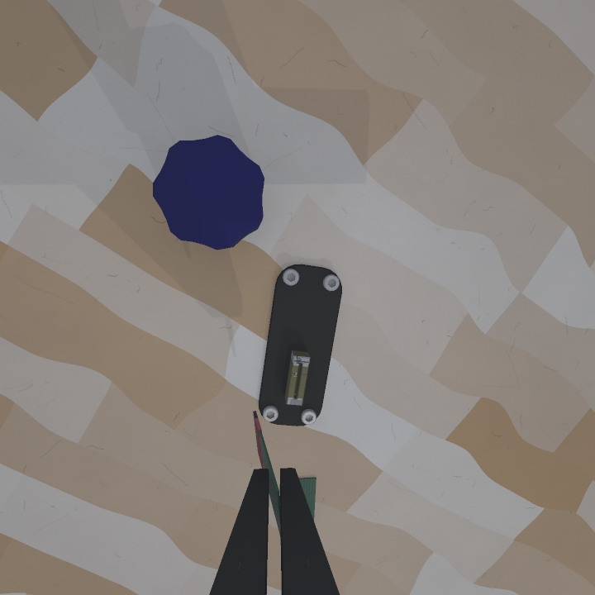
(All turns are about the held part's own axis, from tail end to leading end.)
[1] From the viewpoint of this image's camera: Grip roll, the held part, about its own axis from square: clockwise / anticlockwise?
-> anticlockwise

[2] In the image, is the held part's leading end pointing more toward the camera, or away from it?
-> away
